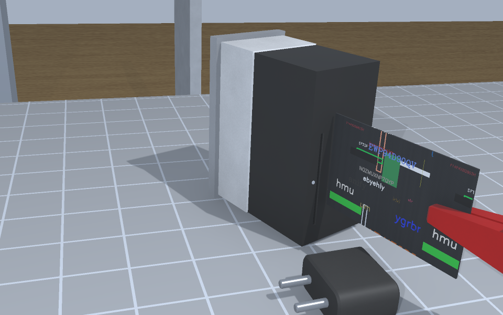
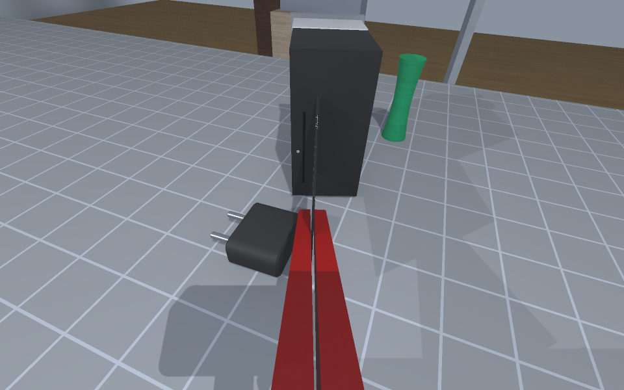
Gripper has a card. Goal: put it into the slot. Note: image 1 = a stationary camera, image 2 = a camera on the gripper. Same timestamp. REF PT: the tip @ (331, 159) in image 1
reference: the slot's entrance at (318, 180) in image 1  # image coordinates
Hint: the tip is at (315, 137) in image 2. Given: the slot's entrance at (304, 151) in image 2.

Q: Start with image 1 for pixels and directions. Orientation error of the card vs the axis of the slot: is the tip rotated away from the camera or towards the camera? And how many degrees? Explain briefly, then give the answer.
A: If it were straight, the card would be seen about 52° from end-on
It's seen about 50° from end-on
Its back end leans 52 - 50 = 2° towards the camera, so its tip points away from the camera
=> 2° away
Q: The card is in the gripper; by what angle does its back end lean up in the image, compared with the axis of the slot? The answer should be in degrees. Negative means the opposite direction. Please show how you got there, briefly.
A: Tip at (331, 159)
50 mm back along its center line: (402, 194)
If it were straight, that would be at (405, 193)
The difference has a component of 2.5 px down in the image
At about 2.08 px/mm, that's 2.5 / 2.08 = 1.2 mm
Its back end leans asin(1.2 / 50) = 1° that way, so its tip points up in the image
=> -1
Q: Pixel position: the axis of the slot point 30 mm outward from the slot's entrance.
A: (359, 201)
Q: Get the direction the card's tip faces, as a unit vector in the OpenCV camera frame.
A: [-0.59, -0.33, 0.74]
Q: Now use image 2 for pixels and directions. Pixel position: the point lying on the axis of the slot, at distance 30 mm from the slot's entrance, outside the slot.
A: (303, 179)
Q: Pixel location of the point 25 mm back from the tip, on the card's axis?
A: (314, 160)
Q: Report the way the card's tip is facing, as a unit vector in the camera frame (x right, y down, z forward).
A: [0.03, -0.66, 0.75]
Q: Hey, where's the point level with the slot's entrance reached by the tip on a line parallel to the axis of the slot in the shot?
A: (315, 136)
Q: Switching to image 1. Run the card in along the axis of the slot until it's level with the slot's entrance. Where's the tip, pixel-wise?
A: (329, 159)
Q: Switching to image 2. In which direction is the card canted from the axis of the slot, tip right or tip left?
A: right
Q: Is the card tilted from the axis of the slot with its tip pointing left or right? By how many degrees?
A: 3° right
